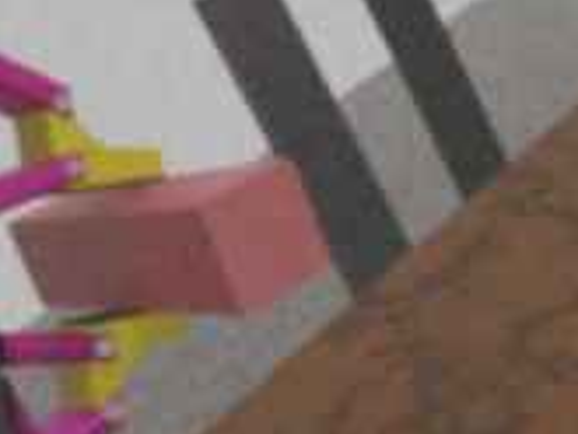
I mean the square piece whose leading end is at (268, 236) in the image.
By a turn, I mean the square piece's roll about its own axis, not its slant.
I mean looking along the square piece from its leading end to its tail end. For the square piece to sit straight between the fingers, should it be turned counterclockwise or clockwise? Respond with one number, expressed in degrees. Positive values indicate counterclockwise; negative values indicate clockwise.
-16

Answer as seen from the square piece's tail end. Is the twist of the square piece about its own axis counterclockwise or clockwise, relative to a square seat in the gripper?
Clockwise

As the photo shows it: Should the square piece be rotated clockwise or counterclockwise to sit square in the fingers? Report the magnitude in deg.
Clockwise, 16°
